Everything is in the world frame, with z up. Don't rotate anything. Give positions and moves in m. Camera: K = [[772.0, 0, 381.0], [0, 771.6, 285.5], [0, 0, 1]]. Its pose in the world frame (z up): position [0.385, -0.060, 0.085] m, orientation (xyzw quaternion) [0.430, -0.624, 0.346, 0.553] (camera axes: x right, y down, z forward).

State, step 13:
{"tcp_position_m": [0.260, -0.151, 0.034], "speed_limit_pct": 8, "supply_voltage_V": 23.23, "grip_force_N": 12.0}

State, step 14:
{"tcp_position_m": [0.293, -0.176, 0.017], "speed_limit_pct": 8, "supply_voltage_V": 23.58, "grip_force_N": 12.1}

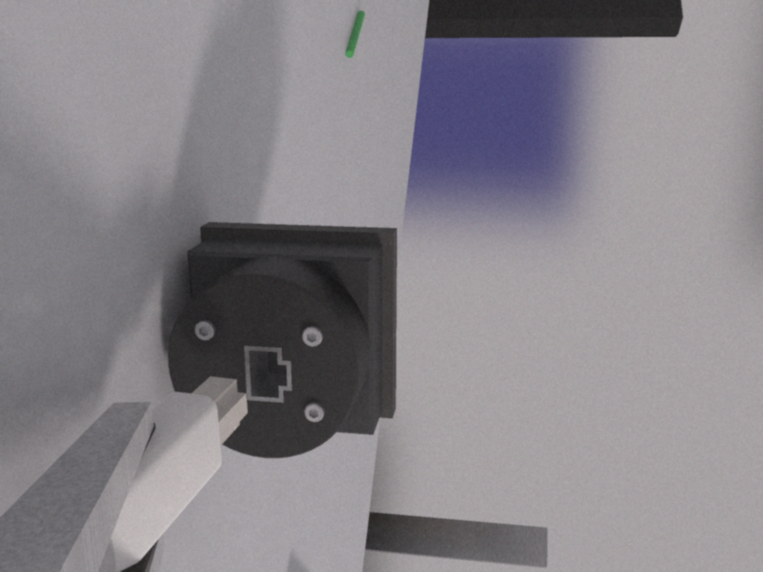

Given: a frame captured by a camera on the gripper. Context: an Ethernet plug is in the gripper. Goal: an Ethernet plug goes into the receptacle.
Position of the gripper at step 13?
[0.260, -0.151, 0.034]

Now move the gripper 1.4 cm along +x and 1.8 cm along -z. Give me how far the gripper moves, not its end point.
[0.014, 0.000, -0.018]

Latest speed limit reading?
8%
